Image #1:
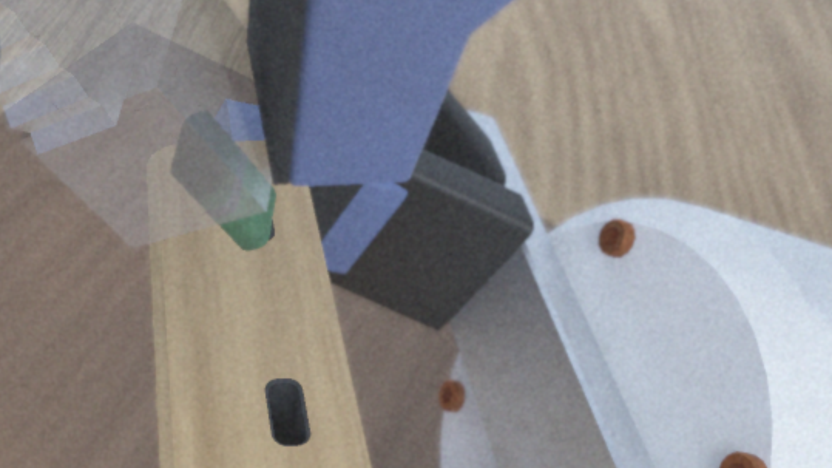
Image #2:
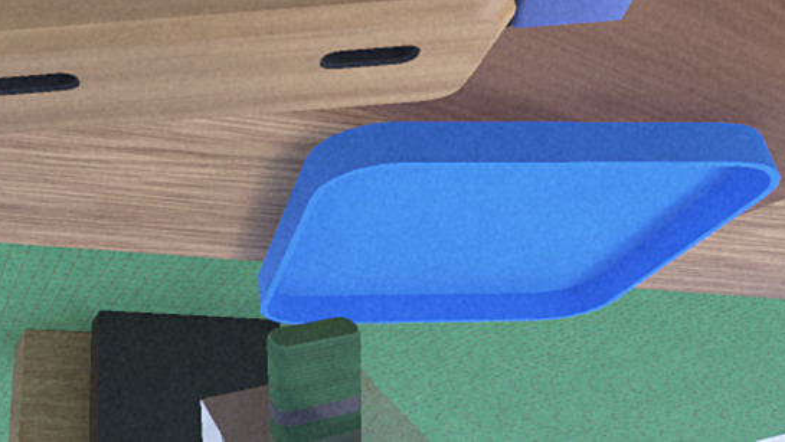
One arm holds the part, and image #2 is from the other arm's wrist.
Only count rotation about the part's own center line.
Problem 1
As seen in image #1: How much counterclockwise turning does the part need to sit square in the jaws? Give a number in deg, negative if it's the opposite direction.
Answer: 17

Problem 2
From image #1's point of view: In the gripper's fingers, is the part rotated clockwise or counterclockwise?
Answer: clockwise
